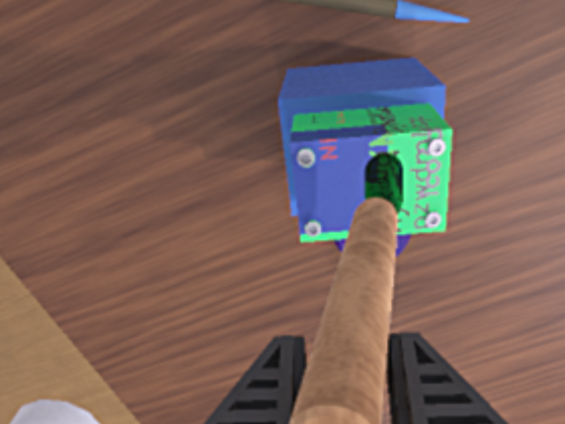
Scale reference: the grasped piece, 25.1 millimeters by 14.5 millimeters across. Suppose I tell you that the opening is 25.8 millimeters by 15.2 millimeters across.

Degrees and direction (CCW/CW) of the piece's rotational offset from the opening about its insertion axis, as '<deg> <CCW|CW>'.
3 CW
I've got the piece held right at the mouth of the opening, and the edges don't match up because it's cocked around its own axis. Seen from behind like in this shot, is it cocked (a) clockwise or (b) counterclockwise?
a
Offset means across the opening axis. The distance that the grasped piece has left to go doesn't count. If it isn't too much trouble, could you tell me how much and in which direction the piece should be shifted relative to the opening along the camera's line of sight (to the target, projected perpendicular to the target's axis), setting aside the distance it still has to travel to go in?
2 mm toward the camera
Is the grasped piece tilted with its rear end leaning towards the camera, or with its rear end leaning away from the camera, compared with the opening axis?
towards
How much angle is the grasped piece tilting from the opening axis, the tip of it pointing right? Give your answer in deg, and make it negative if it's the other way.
7
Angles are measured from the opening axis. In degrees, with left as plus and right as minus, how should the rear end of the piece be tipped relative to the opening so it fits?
-7°
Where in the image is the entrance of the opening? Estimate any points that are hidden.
(383, 187)
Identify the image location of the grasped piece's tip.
(374, 235)
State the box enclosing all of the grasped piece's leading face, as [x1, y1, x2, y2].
[356, 201, 393, 266]
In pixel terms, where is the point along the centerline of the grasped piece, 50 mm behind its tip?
(362, 302)
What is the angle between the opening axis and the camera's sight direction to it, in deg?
19 degrees
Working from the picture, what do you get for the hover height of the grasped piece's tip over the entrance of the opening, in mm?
38 mm
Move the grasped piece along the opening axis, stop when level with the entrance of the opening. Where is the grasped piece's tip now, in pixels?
(366, 196)
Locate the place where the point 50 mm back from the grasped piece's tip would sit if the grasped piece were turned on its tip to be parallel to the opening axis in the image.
(391, 312)
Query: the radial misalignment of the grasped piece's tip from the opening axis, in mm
7 mm
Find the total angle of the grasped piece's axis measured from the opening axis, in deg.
9 degrees
